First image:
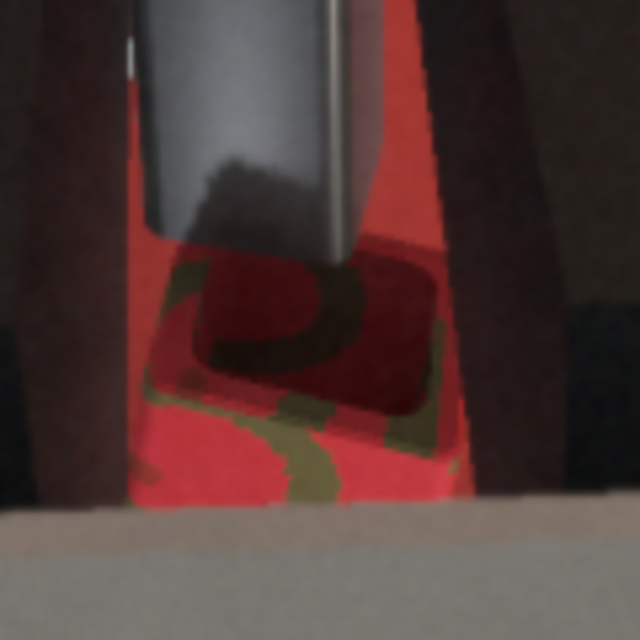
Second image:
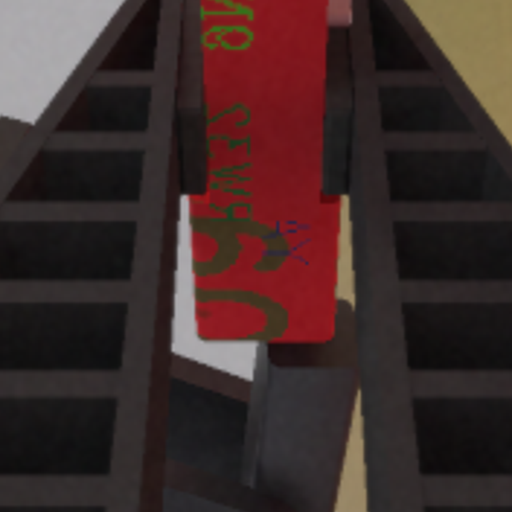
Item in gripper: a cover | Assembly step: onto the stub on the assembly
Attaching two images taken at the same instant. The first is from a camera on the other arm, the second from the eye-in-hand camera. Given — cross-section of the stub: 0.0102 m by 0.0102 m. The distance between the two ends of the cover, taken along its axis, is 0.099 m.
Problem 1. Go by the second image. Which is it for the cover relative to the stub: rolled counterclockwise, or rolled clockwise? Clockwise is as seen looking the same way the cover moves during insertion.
clockwise
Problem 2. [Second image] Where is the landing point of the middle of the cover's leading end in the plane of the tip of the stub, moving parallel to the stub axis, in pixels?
(262, 307)
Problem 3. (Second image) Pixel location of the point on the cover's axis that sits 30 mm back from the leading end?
(264, 89)
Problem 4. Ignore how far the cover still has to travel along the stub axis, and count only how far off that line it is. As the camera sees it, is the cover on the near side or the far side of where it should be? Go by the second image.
the far side
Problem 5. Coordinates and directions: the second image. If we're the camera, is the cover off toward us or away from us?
away from us
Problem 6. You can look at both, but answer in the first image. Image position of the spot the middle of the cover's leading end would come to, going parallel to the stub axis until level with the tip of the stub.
(316, 263)
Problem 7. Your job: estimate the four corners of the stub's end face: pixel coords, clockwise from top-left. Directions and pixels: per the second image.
(260, 297), (351, 298), (366, 368), (269, 368)
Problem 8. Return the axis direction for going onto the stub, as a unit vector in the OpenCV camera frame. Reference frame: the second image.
[-0.10, 0.85, 0.51]
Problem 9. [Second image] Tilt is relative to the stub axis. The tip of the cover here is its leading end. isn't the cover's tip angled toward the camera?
no
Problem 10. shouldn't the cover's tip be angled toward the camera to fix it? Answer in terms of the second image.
yes
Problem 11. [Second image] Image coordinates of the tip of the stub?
(312, 332)
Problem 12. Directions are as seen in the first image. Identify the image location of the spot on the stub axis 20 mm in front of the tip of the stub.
(275, 472)
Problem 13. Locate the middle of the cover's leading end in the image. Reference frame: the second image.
(265, 286)
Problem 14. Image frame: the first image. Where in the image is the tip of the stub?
(265, 178)
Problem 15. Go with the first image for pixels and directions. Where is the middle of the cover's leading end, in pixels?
(317, 315)
